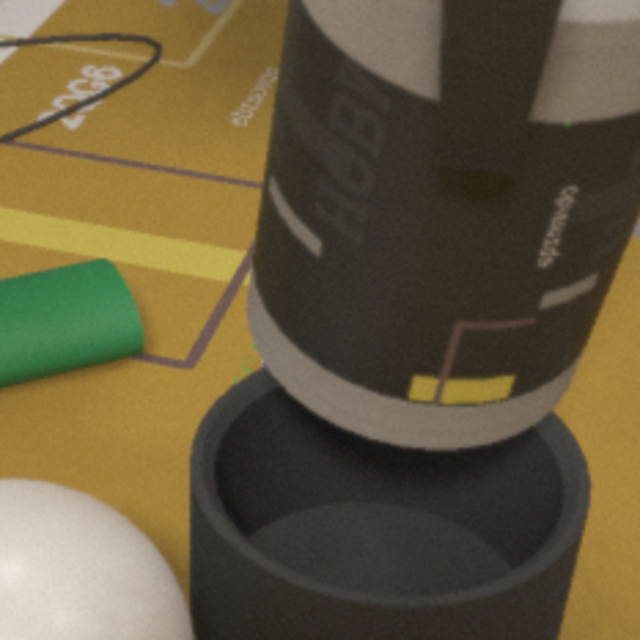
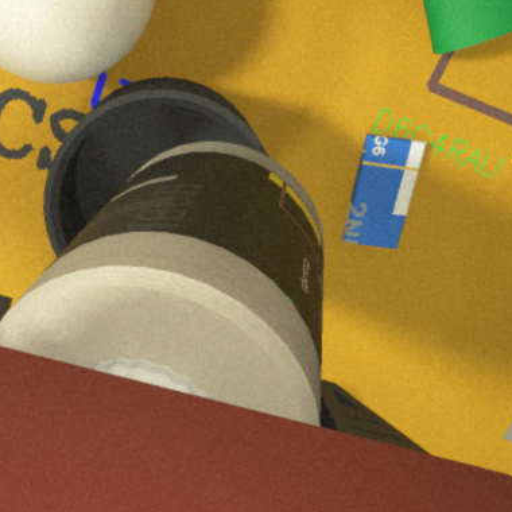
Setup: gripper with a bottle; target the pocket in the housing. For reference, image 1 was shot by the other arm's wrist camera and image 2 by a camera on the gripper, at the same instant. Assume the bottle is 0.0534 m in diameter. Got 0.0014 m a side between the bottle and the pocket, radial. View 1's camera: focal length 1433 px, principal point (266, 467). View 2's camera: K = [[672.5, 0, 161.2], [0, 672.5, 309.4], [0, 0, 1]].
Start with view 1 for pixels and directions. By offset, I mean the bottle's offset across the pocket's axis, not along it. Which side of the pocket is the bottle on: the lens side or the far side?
the far side
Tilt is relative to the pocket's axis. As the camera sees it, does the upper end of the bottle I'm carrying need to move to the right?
No
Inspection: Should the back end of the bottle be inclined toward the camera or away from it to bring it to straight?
The back end should be inclined 10° away from the camera.
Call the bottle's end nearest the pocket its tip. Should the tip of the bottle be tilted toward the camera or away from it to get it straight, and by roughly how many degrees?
Toward the camera, 10°
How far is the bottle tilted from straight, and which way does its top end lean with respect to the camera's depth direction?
10 degrees, top end toward the camera
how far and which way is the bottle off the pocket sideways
1.0 mm right
